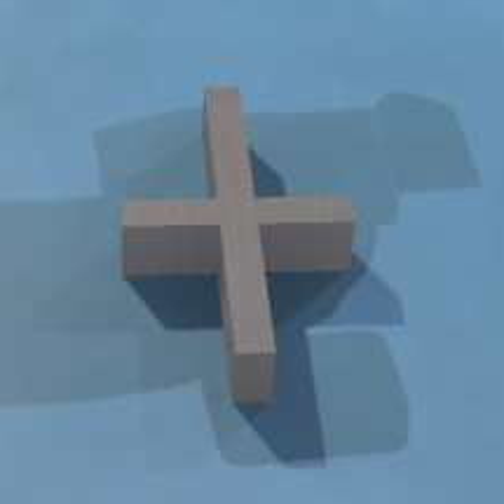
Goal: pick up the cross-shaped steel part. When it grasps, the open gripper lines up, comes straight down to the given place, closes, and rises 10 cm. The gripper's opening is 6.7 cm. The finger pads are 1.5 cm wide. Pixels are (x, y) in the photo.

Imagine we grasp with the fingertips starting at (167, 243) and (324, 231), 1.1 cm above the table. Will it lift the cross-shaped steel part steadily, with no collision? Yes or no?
No
